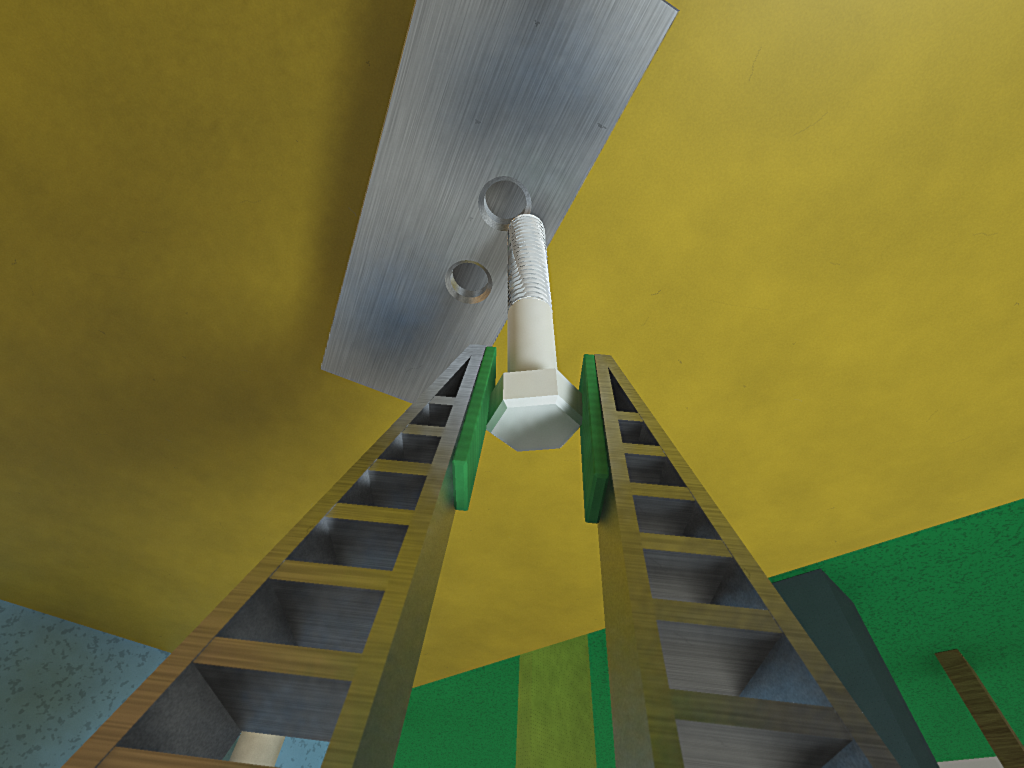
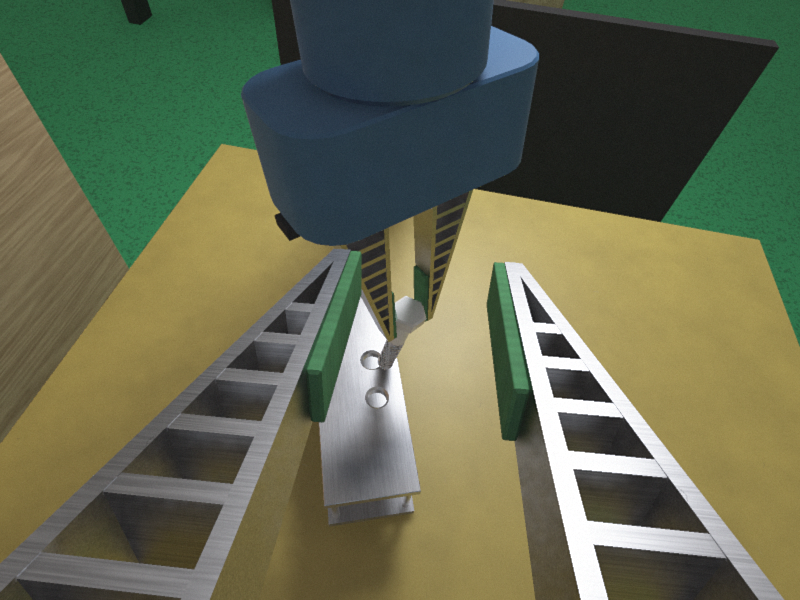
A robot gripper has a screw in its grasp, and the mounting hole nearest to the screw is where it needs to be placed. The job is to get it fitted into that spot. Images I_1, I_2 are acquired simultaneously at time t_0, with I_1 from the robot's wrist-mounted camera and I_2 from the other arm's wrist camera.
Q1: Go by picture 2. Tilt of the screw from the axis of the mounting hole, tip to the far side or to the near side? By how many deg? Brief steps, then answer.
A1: Tip at (385, 362)
50 mm back along its center line: (399, 331)
If it were straight, that would be at (388, 322)
The difference has a component of 7.2 px to the near side
At about 1.31 px/mm, that's 7.2 / 1.31 = 5.5 mm
Its back end leans asin(5.5 / 50) = 6° that way, so its tip points to the far side
=> 6° to the far side
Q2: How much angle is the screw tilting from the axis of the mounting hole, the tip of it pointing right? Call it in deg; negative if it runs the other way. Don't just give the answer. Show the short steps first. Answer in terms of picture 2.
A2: Tip at (385, 362)
50 mm back along its center line: (399, 331)
If it were straight, that would be at (388, 322)
The difference has a component of 12.0 px right
At about 1.58 px/mm, that's 12.0 / 1.58 = 7.6 mm
Its back end leans asin(7.6 / 50) = 9° that way, so its tip points left
=> -9
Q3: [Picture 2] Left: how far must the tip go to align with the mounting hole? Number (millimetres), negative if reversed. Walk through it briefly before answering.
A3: Tip at (385, 362), mounting hole at (371, 359)
Gap along the axis ≈ 1.2 mm
Pushed straight in, it lands at (385, 362)
Its miss has a component of 13.7 px right
Scale that way ≈ 1.39 px/mm
Offset = 13.7 / 1.39 = 9.9 mm
=> 9.9
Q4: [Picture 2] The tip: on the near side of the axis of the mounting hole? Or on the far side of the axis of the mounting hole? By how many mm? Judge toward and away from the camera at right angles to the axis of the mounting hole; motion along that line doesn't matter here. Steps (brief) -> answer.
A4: Picture 2: tip at (385, 362), mounting hole at (371, 359)
Picture 1: tip at (526, 230), mounting hole at (504, 204)
Let g be the gap along the axis, d the offset away from picture 2's camera, and s the offset to the right in picture 2
s ≈ 9.8 mm
In picture 2 it looks -1.4 mm out along the axis: 0.5 g + 0.87 d - 0.02 s = -1.4
In picture 1 it looks 5.9 mm out along the axis: 0.31 g - 0.87 d + 0.38 s = 5.9
Solving: g = 1.2 mm, d = -2.1 mm
=> 2.1 mm to the near side
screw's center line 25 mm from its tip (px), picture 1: (528, 278)
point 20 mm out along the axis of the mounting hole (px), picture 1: (500, 228)
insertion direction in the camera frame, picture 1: [0.05, -0.64, 0.76]
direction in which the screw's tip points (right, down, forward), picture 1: [-0.01, -0.77, 0.64]
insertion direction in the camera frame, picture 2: [-0.06, 0.60, 0.79]
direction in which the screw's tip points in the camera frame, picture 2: [-0.21, 0.50, 0.84]
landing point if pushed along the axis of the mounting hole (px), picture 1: (526, 228)
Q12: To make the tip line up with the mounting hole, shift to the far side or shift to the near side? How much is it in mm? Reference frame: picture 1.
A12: 6.4 mm to the near side
